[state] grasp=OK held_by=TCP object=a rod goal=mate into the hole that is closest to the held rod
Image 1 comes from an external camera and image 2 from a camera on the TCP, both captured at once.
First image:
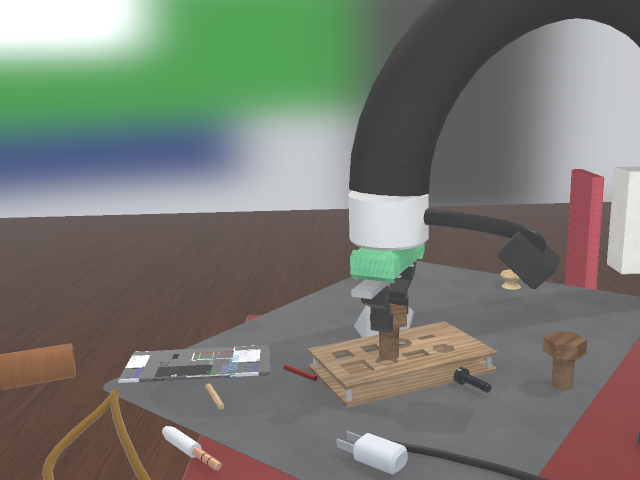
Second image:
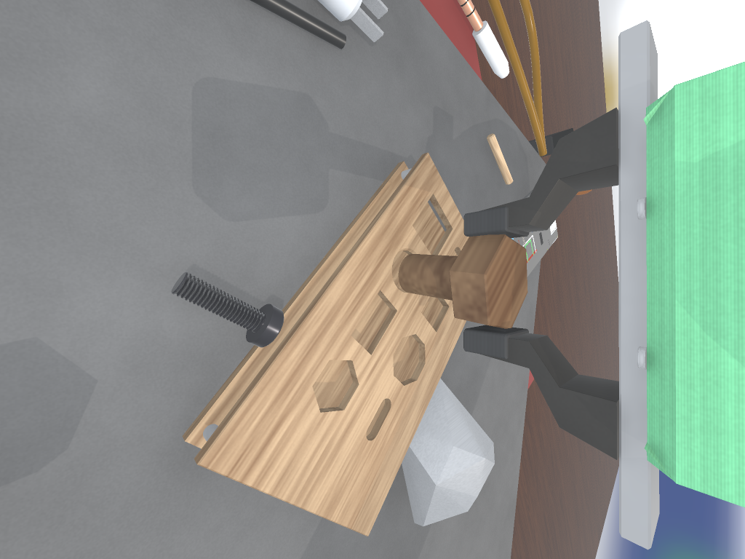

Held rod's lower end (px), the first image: (388, 356)
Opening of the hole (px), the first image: (386, 360)
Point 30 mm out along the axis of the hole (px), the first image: (386, 329)
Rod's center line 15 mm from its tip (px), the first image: (389, 340)
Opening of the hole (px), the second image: (407, 270)
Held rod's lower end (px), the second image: (411, 273)
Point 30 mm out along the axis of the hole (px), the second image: (464, 270)
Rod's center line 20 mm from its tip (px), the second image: (449, 277)
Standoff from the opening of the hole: 3.7 mm
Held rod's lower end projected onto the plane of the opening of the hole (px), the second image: (405, 273)
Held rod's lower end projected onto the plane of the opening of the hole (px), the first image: (388, 360)

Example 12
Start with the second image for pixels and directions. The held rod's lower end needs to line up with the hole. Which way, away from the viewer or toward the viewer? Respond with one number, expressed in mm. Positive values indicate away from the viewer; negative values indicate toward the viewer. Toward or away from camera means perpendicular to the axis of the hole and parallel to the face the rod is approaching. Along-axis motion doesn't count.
1.2

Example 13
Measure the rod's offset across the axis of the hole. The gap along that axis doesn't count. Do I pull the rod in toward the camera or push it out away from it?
Push it out away from the camera, 1.2 mm.

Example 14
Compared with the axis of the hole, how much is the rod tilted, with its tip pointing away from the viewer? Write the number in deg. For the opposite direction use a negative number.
0

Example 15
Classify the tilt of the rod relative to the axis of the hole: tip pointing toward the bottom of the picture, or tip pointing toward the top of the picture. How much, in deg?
Up, 5 degrees

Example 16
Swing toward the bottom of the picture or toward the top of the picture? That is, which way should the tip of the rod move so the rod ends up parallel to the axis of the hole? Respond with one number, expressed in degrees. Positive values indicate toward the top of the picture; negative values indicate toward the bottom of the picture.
-5

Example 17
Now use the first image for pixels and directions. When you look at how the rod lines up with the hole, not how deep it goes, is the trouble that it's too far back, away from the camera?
Yes

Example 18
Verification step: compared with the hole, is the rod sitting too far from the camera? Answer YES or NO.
YES
